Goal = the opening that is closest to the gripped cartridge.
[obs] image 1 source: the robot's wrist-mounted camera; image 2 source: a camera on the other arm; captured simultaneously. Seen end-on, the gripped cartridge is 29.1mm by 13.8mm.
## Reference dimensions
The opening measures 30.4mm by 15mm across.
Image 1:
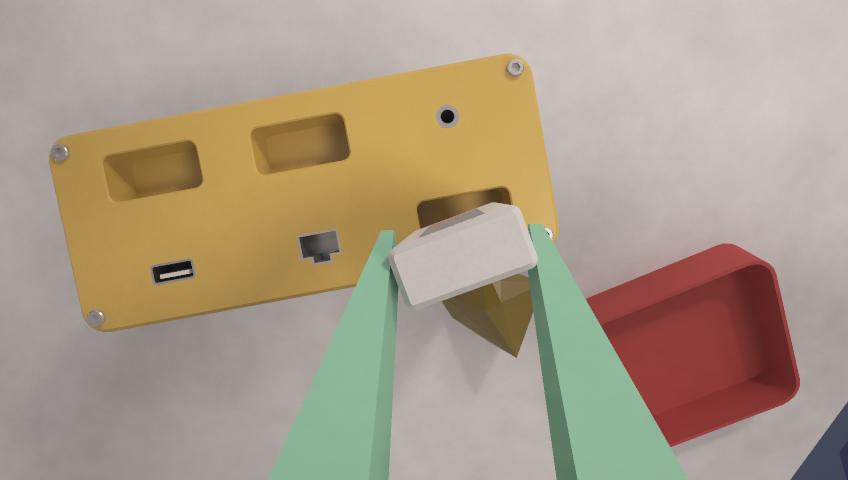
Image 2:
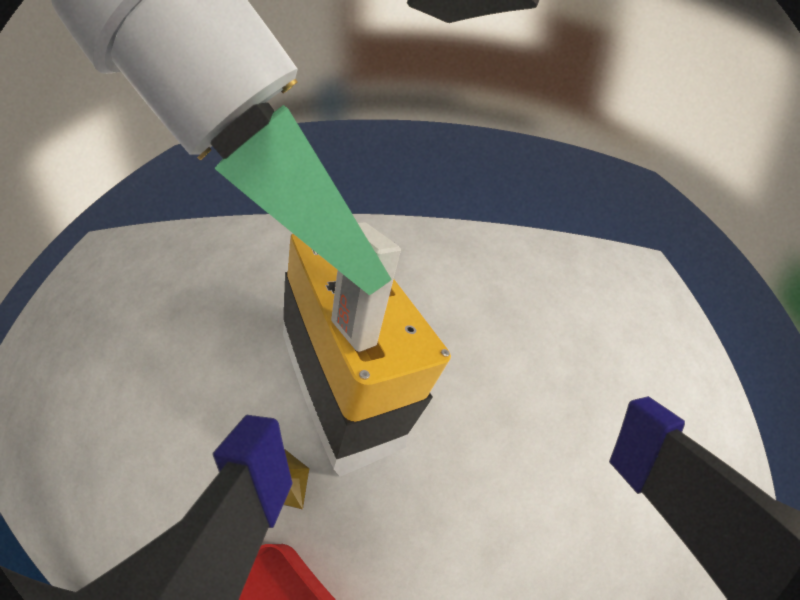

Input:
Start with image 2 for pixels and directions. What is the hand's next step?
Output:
Tilt the gripped cartridge's rear end 3° right and 3° towards the camera, pivoting on its tip. Turn it 10° clockwise, as seen from its rear end. Shift the gripped cartridge 6.3 mm right and 0.8 mm away from the camera. Then guide it straight in.
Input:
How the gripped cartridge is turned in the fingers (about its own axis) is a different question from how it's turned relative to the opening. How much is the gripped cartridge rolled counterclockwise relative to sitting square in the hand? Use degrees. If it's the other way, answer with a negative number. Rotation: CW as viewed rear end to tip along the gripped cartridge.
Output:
18
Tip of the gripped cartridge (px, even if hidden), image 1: (460, 236)
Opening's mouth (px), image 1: (465, 217)
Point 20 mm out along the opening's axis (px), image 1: (471, 218)
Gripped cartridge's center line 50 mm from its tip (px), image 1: (462, 253)
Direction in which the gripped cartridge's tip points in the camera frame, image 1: [0.05, -0.07, 1.00]
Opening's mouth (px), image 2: (363, 339)
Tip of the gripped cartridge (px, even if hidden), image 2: (353, 333)
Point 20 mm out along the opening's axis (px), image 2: (370, 313)
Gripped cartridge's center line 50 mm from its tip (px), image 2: (367, 254)
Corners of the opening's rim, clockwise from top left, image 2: (341, 322), (364, 319), (386, 356), (362, 361)
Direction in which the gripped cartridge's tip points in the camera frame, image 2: [-0.23, 0.80, 0.56]
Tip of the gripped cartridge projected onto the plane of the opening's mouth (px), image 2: (352, 337)
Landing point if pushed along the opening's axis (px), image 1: (460, 236)
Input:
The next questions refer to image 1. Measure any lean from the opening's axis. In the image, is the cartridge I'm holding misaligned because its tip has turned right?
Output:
Yes
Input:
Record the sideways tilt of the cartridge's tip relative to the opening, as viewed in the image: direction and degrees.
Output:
Right, 3°
